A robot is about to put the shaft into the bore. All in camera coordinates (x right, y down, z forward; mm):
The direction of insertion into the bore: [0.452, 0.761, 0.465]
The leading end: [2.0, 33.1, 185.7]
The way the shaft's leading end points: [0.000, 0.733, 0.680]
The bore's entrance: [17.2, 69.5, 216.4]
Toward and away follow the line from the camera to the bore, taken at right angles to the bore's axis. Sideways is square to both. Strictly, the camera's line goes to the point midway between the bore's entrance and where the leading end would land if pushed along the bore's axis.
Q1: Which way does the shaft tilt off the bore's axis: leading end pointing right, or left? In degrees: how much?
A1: 20° left

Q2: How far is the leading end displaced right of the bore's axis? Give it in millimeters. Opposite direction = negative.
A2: 4.5

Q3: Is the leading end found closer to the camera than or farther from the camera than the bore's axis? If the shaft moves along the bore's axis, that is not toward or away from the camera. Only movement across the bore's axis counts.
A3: Closer

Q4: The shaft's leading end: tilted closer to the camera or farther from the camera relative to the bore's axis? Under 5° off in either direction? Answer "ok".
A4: Farther
